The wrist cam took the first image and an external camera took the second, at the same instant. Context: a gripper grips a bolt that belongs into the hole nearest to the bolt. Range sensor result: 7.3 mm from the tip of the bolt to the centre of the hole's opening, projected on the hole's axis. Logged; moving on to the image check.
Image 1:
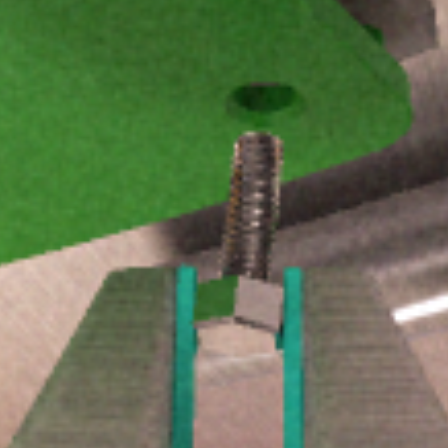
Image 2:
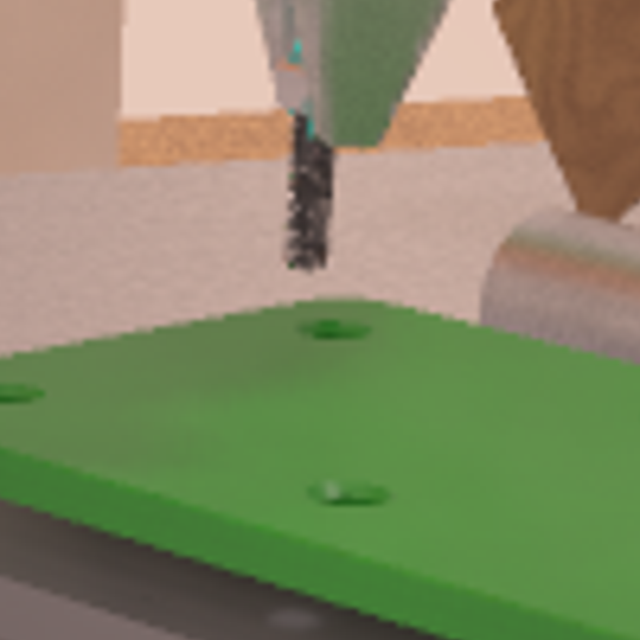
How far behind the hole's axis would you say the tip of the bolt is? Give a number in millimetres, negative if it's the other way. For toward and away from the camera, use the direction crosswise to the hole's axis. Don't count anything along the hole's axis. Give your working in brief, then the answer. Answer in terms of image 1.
Image 1: leading end at (259, 144), hole at (265, 105)
Image 2: leading end at (304, 263), hole at (334, 330)
Let g be the gap along the axis, d the offset away from image 1's camera, and s the offset to the right in image 1
s ≈ -0.5 mm
In image 1 it looks 3.9 mm out along the axis: 0.83 g + 0.57 d = 3.9
In image 2 it looks -3.4 mm across the axis (right is positive): 0.97 d - 0.24 s = -3.4
Solving: g = 7.2 mm, d = -3.6 mm
Final answer: -3.6
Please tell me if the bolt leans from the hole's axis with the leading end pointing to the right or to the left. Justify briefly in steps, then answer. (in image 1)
Leading end at (259, 144)
20 mm back along its center line: (238, 323)
If it were straight, that would be at (259, 324)
The difference has a component of 20.5 px to the left
At about 11.17 px/mm, that's 20.5 / 11.17 = 1.8 mm
Its rear end leans asin(1.8 / 20) = 5° that way, so its leading end points to the right
Final answer: Right
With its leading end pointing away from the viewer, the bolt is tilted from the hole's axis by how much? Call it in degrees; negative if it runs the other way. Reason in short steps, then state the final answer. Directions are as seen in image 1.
Leading end at (259, 144)
20 mm back along its center line: (238, 323)
If it were straight, that would be at (259, 324)
The difference has a component of 0.4 px toward the viewer
At about 4.49 px/mm, that's 0.4 / 4.49 = 0.1 mm
Its rear end leans asin(0.1 / 20) = 0° that way
Final answer: 0
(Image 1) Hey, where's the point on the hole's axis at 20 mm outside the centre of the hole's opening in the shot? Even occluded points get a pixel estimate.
(265, 273)
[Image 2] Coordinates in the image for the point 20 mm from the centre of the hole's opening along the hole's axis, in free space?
(343, 141)
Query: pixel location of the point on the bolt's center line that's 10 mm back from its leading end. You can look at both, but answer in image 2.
(311, 171)
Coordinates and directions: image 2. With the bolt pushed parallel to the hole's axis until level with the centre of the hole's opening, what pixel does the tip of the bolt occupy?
(301, 331)
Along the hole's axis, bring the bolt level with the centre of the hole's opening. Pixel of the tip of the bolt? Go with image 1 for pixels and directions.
(259, 85)
